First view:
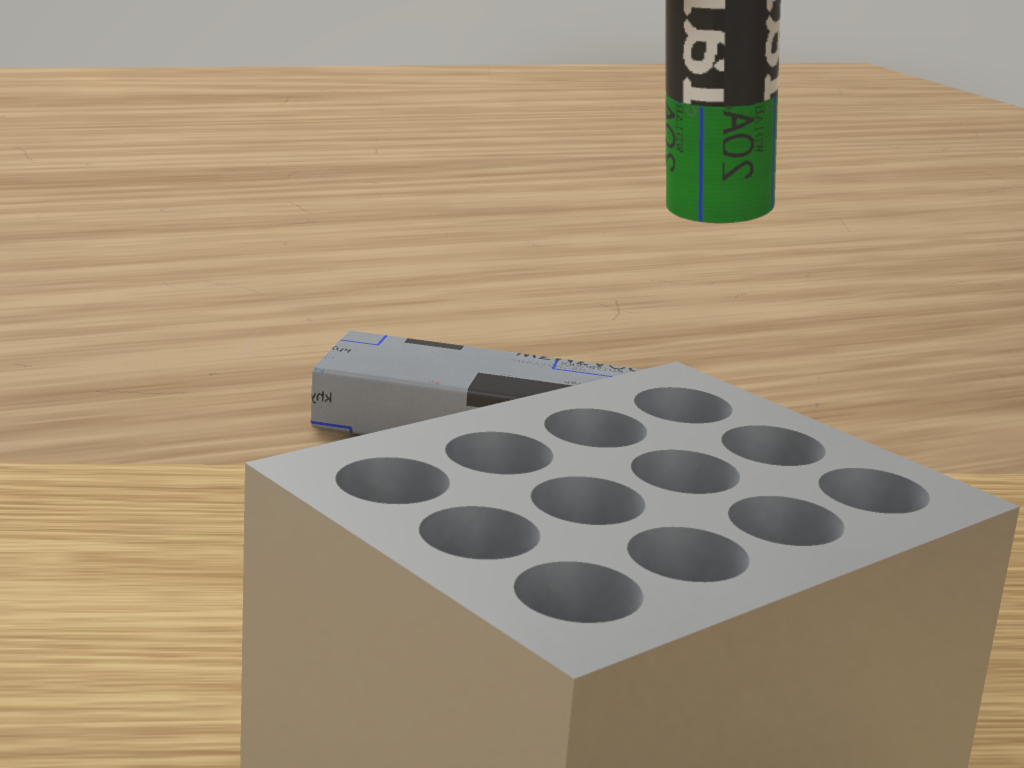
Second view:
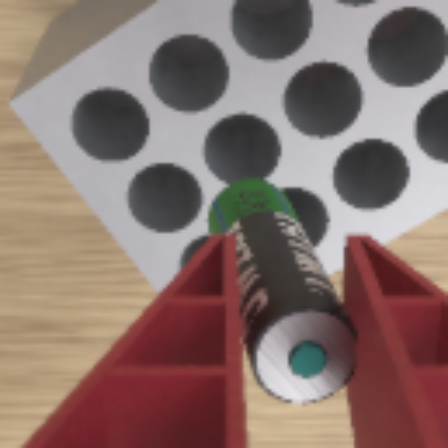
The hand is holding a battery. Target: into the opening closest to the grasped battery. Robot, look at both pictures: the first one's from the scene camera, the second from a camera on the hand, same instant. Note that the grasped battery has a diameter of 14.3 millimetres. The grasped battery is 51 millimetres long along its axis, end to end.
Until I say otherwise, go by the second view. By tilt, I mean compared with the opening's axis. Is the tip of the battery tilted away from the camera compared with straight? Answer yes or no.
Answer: yes
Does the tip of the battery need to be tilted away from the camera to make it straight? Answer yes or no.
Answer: no
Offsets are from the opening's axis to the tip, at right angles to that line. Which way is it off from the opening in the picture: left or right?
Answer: Right
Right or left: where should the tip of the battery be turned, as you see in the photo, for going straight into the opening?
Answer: right
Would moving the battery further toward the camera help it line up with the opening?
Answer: No
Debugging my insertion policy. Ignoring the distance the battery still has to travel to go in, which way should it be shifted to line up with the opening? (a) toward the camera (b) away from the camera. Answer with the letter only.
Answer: b
